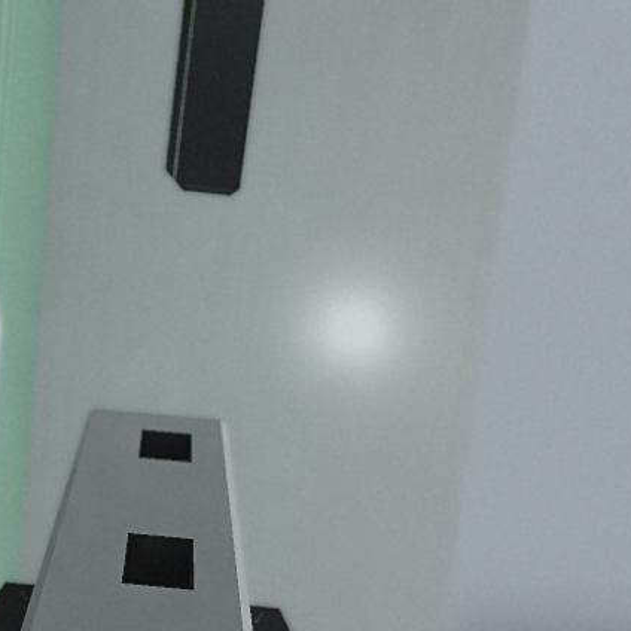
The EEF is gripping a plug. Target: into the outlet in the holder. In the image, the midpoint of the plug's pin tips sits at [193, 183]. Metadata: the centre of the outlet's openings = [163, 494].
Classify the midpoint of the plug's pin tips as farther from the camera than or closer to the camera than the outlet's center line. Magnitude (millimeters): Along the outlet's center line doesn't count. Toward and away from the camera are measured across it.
farther, 0.4 mm
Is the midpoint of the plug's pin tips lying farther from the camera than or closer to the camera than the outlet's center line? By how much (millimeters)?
farther, 0.4 mm
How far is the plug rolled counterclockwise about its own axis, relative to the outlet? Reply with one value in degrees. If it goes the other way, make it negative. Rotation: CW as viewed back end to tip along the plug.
3
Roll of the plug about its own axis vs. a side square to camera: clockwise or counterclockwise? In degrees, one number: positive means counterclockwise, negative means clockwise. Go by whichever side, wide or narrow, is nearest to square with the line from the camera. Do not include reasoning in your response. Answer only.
4
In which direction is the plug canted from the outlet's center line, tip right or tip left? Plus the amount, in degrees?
left, 1°
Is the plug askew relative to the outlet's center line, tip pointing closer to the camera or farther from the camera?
closer
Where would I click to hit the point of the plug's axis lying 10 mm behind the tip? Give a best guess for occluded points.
[209, 48]
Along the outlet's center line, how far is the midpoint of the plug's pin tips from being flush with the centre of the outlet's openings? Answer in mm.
26.2 mm
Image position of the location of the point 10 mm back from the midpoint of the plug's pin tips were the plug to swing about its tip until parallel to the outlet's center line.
[206, 47]
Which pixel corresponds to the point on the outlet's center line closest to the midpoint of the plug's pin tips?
[191, 184]
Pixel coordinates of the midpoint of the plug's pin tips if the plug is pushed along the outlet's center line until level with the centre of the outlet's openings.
[164, 492]
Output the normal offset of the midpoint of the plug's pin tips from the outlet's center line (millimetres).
0.4 mm
